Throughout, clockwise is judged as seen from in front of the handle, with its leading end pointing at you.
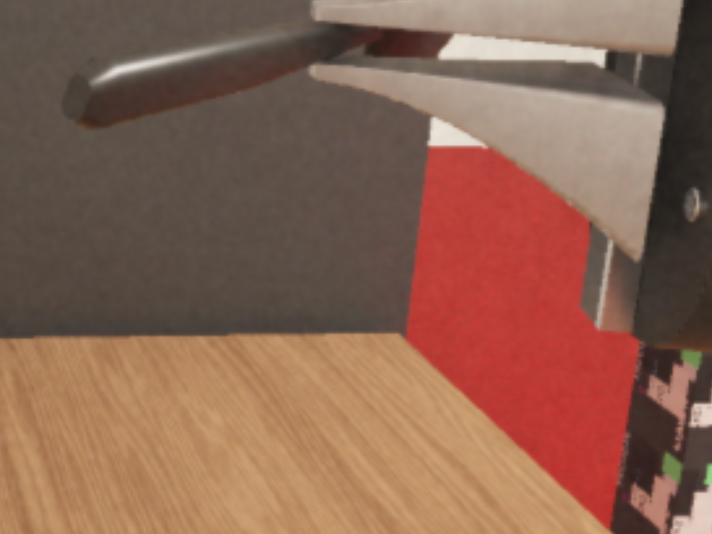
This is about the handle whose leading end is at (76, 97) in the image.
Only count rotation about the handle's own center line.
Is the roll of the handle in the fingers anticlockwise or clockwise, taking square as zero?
Clockwise

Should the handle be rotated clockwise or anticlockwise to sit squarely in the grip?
Anticlockwise
